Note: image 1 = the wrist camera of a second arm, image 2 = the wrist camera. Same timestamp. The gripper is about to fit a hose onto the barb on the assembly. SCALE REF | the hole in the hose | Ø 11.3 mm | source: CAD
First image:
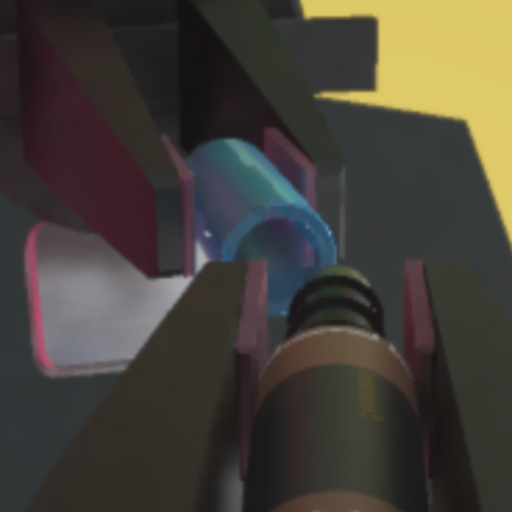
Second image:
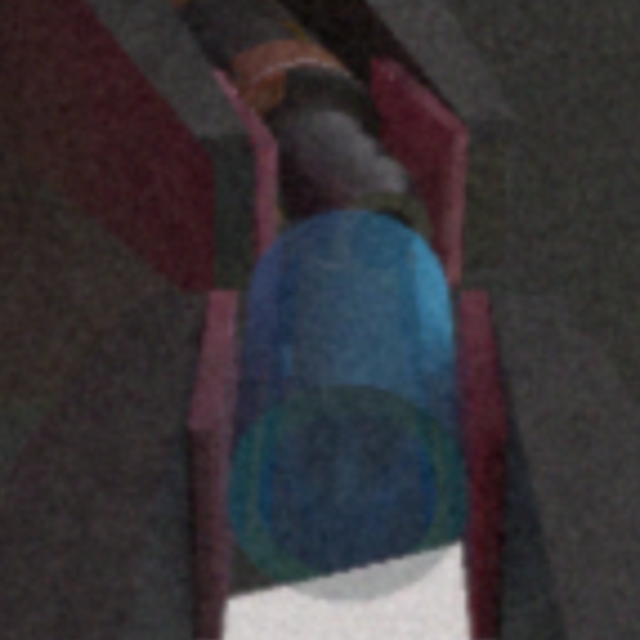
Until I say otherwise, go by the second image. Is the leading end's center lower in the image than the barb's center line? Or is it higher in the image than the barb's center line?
higher

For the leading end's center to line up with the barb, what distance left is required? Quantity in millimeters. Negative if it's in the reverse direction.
-7.2

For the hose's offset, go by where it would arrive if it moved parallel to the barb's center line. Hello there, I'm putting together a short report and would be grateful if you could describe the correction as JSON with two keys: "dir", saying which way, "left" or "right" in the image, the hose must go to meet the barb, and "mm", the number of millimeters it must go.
{"dir": "right", "mm": 7.2}

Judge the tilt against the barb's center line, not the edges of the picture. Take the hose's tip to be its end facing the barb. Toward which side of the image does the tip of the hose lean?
Right

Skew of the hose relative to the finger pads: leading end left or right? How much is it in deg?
0 degrees
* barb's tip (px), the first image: [335, 299]
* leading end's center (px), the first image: [278, 260]
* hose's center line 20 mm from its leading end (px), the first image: [243, 214]
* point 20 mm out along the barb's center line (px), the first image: [335, 240]
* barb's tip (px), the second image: [382, 239]
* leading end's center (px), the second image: [348, 303]
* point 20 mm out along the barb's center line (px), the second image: [459, 330]
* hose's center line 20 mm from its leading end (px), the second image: [347, 409]
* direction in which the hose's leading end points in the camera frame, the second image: [-0.02, -0.46, 0.89]
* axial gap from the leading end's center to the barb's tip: 14.7 mm
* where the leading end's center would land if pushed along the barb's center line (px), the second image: [299, 237]
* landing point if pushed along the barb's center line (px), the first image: [273, 305]
